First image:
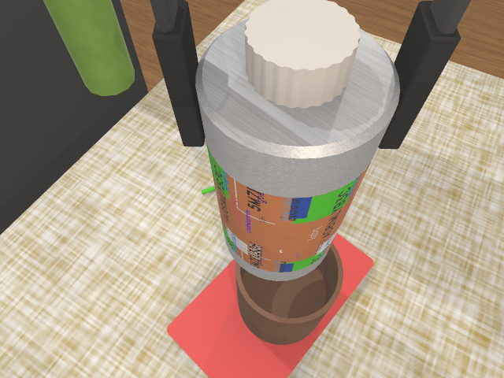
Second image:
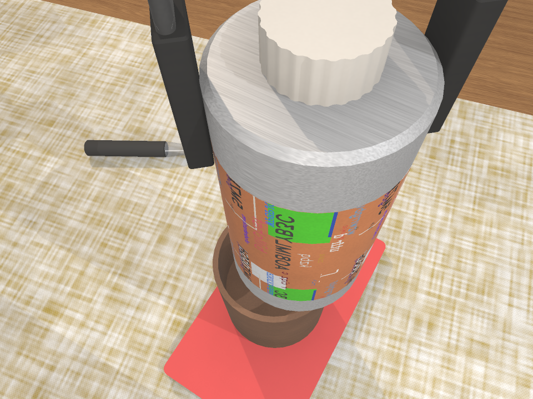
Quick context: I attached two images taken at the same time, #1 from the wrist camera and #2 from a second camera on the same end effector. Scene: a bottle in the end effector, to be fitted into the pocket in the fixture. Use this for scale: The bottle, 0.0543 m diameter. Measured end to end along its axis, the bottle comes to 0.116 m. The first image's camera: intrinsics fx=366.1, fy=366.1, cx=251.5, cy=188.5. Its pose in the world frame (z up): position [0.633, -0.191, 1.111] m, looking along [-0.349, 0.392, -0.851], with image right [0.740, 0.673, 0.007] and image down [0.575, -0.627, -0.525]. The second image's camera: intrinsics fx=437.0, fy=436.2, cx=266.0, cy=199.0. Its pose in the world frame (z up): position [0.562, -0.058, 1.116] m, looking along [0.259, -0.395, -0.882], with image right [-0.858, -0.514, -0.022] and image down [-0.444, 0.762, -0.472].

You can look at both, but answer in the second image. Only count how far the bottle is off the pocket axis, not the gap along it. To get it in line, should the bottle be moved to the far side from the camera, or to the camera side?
To the far side from the camera, 6 mm.
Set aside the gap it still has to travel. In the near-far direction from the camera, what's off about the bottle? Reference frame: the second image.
It's too near the camera.
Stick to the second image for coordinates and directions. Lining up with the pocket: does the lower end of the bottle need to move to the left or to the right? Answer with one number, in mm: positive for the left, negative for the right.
+10
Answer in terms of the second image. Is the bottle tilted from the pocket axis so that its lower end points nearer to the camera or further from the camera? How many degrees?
2° nearer
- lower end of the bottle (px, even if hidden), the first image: (277, 229)
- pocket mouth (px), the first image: (289, 267)
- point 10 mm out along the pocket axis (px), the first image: (290, 261)
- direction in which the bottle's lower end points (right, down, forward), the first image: [0.01, 0.50, 0.87]
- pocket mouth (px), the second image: (274, 259)
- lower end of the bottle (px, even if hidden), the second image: (297, 249)
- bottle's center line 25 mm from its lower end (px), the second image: (300, 223)
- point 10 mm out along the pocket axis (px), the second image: (274, 252)
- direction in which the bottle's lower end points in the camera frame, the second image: [0.01, 0.50, 0.87]
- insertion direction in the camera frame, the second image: [0.02, 0.47, 0.88]
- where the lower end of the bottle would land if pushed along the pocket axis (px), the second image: (294, 273)
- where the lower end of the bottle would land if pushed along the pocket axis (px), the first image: (273, 252)
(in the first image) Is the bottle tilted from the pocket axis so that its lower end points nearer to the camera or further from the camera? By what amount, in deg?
2° further
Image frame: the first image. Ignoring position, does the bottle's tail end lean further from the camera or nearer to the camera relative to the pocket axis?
nearer
